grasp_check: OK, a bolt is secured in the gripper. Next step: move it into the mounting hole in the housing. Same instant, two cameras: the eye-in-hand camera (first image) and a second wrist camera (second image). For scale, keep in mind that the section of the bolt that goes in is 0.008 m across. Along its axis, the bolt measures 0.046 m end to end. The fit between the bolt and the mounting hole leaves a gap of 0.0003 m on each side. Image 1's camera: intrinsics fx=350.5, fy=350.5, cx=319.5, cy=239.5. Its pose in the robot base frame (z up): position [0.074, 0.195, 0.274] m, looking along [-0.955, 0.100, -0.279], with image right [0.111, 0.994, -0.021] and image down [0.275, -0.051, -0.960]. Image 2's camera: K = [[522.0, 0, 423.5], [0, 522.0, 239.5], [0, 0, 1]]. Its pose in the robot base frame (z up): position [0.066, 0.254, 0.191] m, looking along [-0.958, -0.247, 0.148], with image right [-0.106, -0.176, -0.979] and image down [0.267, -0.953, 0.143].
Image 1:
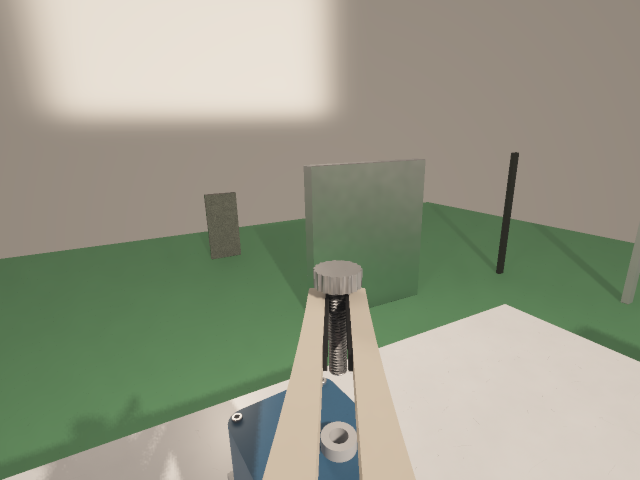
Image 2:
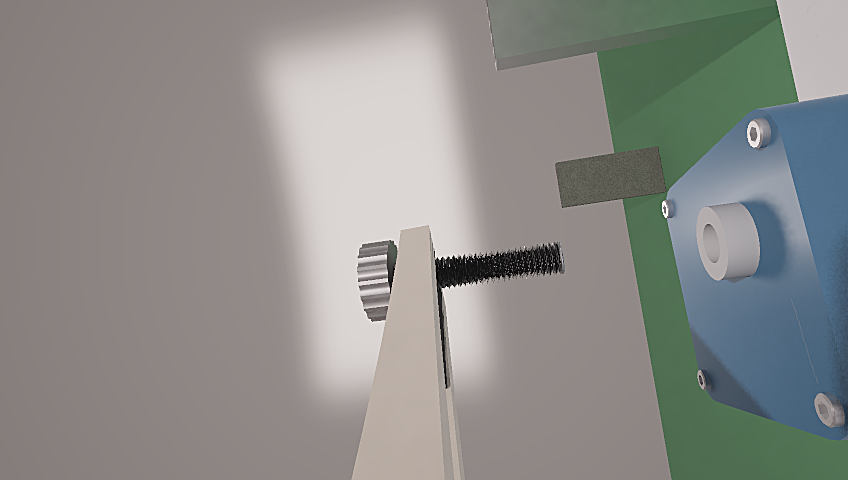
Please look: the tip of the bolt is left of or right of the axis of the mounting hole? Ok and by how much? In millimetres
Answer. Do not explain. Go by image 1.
0 mm
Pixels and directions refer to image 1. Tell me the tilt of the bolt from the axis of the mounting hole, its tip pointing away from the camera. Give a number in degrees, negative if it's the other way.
-0.1
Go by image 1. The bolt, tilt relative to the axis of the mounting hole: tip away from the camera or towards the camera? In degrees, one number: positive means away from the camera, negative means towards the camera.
-0.1
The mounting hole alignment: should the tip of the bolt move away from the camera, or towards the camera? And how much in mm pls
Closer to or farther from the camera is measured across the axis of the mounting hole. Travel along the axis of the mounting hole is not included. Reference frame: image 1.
Towards, 3 mm
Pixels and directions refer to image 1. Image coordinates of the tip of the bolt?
(337, 370)
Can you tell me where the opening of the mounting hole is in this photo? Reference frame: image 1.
(338, 435)
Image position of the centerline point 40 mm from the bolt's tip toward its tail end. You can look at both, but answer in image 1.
(337, 283)
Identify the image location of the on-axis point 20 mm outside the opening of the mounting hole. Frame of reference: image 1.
(338, 398)
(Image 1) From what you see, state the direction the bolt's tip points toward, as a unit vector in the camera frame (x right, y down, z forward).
[0.02, 0.96, 0.28]
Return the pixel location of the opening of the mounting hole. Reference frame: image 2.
(711, 243)
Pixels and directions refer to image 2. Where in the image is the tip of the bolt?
(561, 257)
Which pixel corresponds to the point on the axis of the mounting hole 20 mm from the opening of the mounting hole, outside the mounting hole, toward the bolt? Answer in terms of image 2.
(616, 256)
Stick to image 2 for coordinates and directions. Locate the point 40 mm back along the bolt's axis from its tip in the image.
(394, 279)
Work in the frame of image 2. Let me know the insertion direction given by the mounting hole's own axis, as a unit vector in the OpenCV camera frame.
[0.98, -0.14, -0.15]
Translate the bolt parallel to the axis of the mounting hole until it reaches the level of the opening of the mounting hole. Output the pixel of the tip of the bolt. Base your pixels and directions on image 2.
(705, 237)
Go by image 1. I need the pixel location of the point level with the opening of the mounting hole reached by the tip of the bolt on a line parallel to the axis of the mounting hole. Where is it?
(338, 429)
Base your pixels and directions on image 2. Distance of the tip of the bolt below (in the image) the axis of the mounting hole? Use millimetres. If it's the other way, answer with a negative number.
-1
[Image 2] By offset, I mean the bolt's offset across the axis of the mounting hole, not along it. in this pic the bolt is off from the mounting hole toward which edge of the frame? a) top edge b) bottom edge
a
